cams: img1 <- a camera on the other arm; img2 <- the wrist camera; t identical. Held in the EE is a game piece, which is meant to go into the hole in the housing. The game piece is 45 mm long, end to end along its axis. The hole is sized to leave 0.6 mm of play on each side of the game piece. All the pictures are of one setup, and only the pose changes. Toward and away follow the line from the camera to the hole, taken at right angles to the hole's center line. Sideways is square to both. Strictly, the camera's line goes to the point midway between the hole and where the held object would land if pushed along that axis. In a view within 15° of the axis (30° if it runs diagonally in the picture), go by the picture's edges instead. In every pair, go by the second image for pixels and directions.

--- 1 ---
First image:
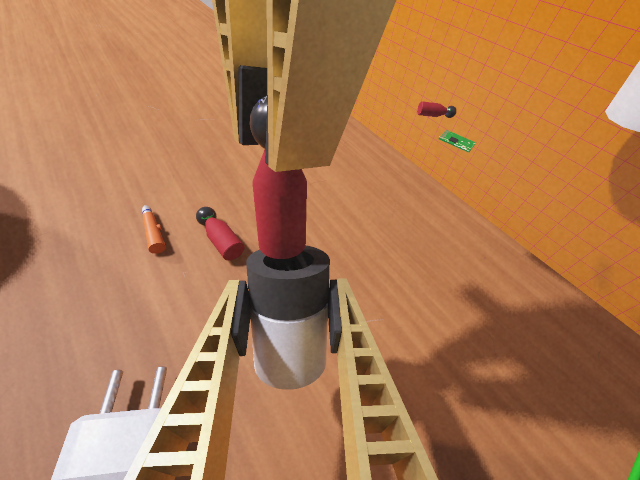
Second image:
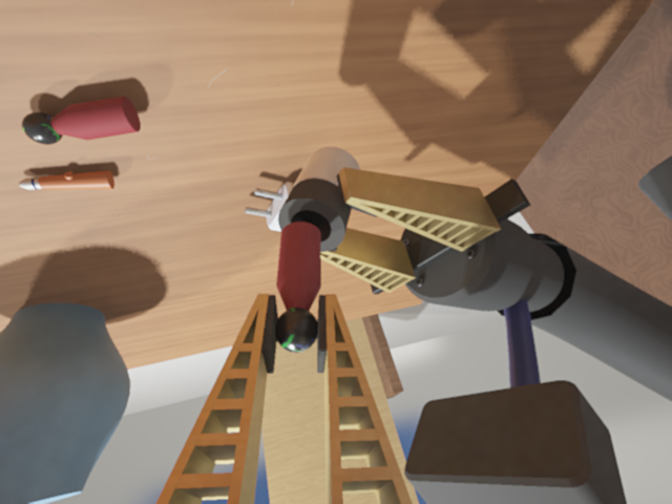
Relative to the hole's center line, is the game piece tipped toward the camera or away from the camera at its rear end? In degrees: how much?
away, 4°
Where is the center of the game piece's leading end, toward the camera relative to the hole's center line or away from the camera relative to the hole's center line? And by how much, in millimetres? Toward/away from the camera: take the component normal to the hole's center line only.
away, 1.4 mm
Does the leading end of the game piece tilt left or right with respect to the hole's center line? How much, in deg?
left, 16°
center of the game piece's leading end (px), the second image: [301, 234]
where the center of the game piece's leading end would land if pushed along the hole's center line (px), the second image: [304, 227]
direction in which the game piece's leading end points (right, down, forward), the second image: [-0.03, -0.81, 0.59]

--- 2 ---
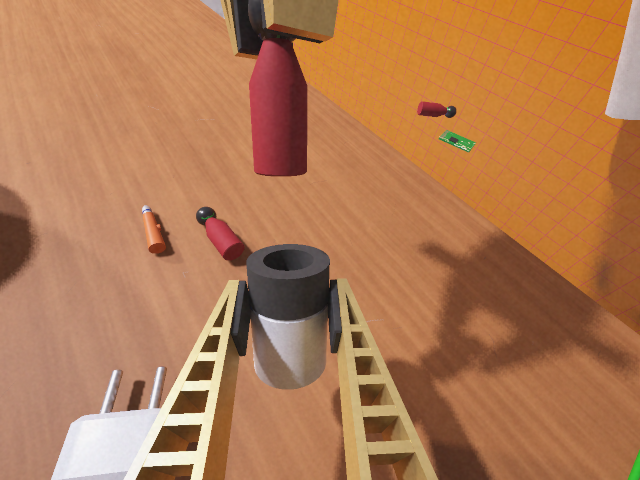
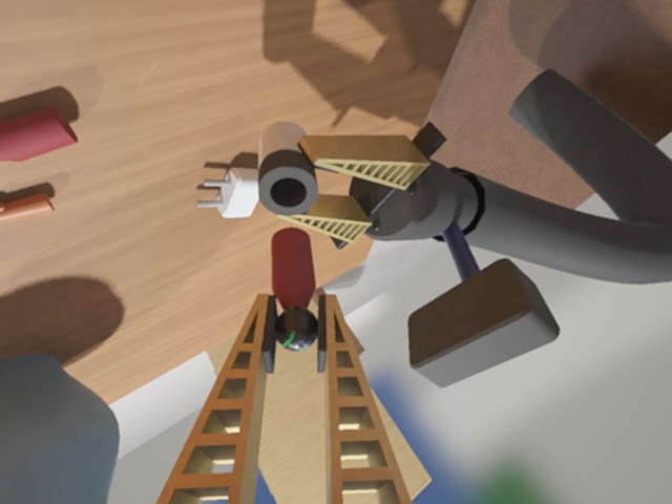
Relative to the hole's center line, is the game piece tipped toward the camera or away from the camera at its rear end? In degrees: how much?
0°
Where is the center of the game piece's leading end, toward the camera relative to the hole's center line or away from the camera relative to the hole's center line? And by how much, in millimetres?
away, 1.8 mm
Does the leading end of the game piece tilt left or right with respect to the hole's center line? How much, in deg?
0°
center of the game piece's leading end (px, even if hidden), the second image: [290, 240]
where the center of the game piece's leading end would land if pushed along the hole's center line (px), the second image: [287, 196]
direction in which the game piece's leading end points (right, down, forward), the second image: [-0.14, -0.73, 0.67]
